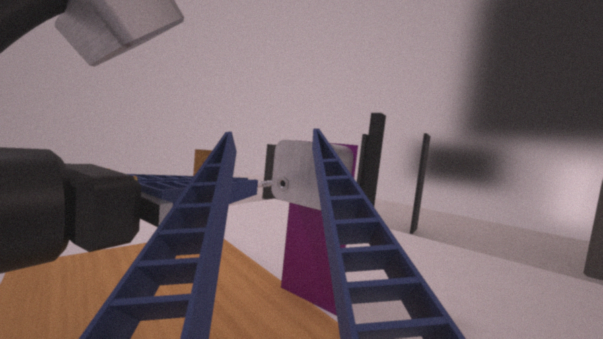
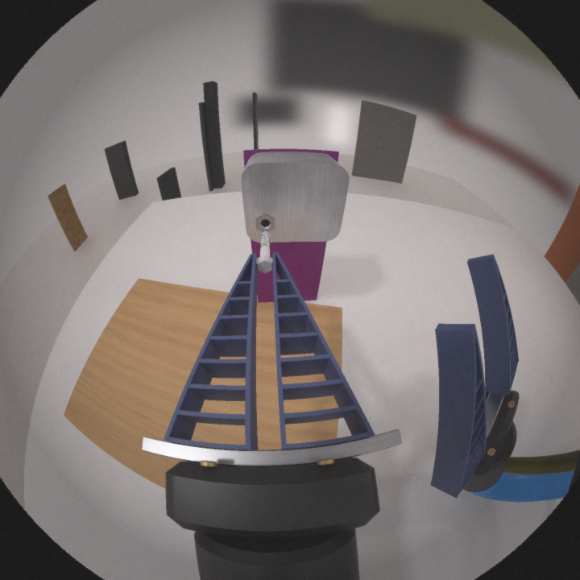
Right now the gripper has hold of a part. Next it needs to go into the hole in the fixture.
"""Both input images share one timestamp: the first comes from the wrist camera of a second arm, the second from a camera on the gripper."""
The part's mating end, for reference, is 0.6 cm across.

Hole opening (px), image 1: (282, 183)
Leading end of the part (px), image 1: (271, 183)
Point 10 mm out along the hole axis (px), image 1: (276, 184)
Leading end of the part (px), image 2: (265, 235)
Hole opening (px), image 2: (265, 224)
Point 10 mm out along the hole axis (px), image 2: (265, 230)
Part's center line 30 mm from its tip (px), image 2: (264, 263)
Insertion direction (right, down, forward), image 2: [-0.07, -0.73, 0.68]
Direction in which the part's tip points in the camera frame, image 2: [-0.07, -0.72, 0.69]
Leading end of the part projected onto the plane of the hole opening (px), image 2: (265, 222)
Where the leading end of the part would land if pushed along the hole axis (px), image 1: (282, 182)
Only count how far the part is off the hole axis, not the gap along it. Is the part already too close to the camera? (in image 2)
Yes
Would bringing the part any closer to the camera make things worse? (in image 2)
Yes
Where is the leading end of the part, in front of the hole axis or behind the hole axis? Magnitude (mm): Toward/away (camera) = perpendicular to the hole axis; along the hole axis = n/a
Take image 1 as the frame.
In front, 1 mm
